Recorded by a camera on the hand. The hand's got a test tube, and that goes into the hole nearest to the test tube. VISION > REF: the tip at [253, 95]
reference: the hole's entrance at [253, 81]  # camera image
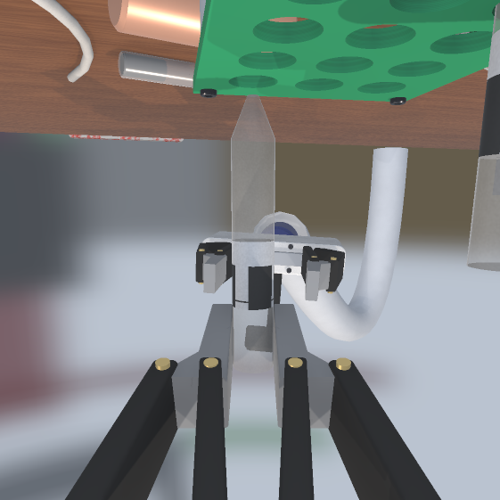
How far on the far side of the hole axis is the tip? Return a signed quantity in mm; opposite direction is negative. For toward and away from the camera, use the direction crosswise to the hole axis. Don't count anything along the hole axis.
0.4
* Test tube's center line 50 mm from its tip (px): [253, 237]
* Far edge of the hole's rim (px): [253, 88]
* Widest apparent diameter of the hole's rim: 49 px
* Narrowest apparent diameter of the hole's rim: 13 px
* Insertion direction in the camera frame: [0.00, -0.97, -0.23]
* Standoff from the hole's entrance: 4.4 mm
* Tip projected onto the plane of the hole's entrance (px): [253, 82]
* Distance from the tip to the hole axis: 0.4 mm
